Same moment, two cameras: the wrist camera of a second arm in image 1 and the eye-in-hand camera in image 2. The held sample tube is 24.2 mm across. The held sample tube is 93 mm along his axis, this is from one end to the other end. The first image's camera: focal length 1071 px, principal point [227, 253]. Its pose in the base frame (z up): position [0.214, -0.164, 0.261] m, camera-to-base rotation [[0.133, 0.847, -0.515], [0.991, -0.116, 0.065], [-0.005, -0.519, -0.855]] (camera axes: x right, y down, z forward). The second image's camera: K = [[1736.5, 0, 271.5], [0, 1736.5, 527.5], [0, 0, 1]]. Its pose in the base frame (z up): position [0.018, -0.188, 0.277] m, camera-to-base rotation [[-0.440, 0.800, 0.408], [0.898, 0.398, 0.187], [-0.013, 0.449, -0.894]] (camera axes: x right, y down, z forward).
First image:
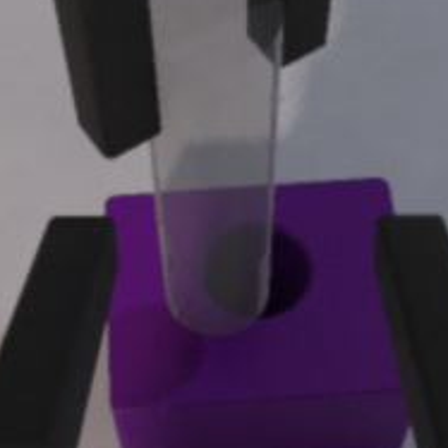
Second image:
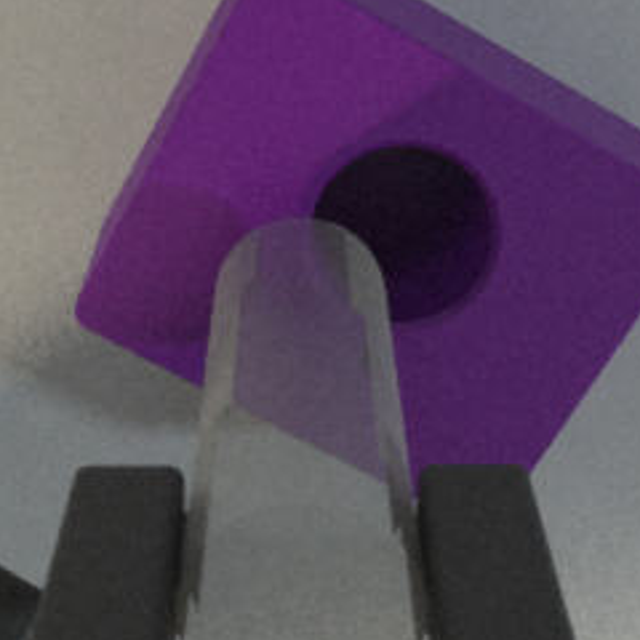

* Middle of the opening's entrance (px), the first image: [255, 268]
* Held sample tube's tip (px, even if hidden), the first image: [216, 291]
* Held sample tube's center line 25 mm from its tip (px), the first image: [215, 235]
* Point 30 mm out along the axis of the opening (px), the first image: [257, 201]
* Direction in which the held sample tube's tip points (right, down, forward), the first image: [0.00, 0.52, 0.85]
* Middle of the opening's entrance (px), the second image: [401, 238]
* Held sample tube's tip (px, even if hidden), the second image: [300, 297]
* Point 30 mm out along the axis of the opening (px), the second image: [413, 306]
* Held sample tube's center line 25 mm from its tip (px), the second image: [300, 360]
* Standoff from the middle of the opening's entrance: 11.0 mm
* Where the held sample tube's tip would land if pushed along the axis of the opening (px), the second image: [299, 272]
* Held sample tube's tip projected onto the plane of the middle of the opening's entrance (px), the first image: [217, 313]
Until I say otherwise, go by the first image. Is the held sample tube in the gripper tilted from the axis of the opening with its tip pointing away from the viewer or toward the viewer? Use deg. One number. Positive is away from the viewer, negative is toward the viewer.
0.0
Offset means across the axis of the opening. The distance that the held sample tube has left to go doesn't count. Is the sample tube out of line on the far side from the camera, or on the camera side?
On the camera side, 12.8 mm.
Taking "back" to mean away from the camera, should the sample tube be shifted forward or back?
back
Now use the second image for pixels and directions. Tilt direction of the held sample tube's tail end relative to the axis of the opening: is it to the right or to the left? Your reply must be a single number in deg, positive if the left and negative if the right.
0.0
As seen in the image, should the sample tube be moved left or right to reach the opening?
Right
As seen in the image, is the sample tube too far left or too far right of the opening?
Too far left
